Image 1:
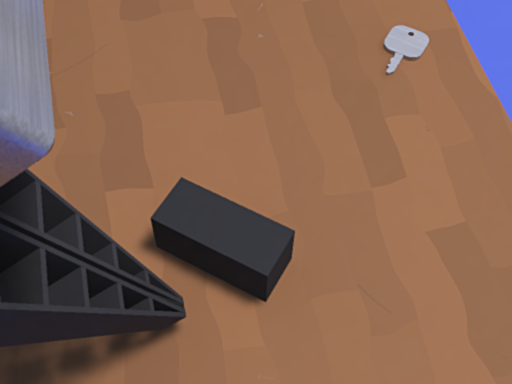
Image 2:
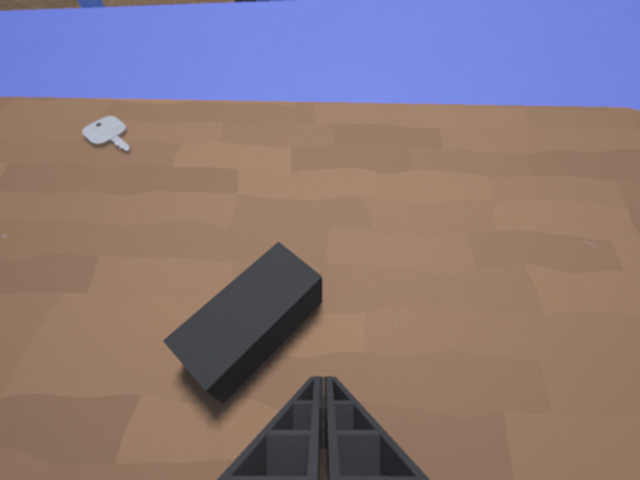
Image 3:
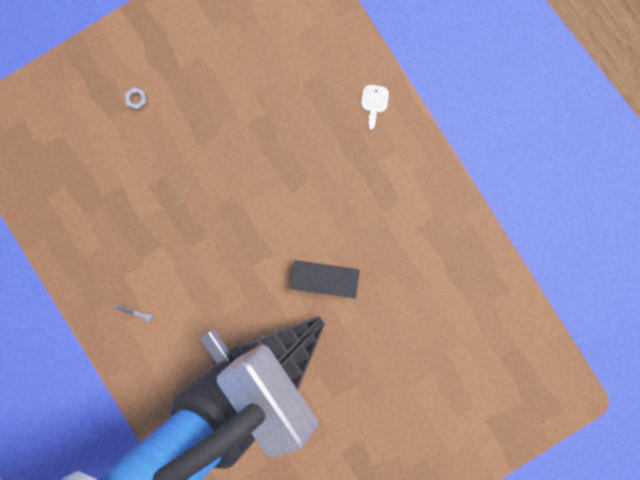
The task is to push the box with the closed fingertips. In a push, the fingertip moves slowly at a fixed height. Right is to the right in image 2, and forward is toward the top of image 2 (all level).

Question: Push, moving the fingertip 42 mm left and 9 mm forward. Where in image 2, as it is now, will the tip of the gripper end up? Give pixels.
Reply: (223, 371)

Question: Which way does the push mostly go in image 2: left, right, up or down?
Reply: left

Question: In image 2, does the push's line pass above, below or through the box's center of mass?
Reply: Below it

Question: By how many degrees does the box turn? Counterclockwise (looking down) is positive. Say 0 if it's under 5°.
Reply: -22
